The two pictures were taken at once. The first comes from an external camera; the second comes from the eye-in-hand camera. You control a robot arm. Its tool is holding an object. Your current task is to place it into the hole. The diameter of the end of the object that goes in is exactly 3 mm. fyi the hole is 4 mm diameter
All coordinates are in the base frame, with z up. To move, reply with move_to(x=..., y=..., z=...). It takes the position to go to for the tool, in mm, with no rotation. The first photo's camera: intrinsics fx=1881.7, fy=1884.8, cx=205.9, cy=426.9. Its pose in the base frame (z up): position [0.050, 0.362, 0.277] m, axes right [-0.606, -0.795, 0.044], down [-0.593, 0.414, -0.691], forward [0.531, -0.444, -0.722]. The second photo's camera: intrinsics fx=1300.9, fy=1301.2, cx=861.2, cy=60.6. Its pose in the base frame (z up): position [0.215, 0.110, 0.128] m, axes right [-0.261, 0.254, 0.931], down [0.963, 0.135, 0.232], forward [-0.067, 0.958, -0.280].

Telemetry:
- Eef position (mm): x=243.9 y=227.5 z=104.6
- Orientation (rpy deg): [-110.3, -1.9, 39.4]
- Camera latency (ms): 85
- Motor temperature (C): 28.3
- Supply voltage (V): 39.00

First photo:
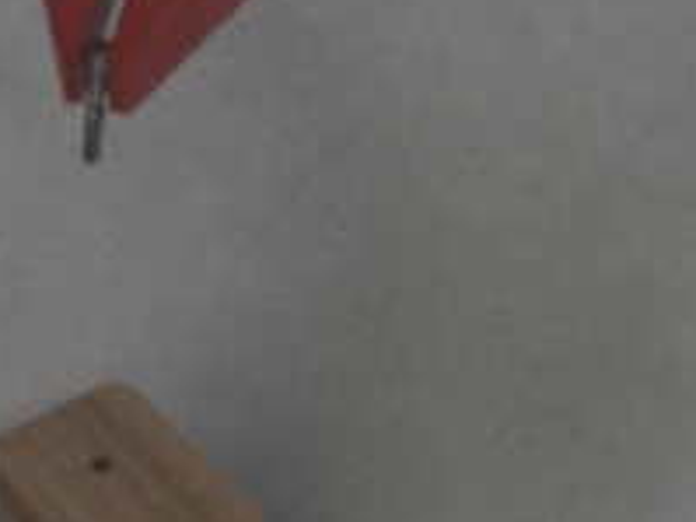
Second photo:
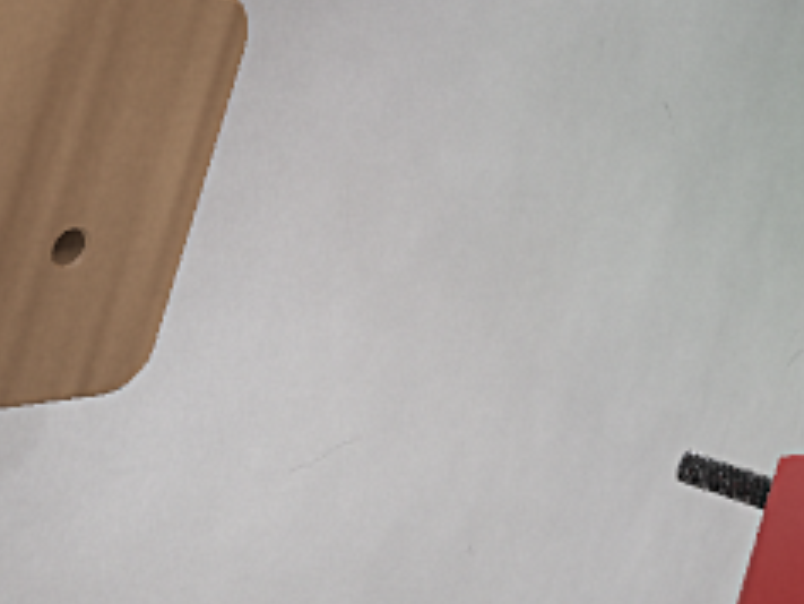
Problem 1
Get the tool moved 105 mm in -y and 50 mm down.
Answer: move_to(x=243.9, y=122.5, z=54.6)
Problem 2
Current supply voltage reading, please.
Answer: 39.00 V
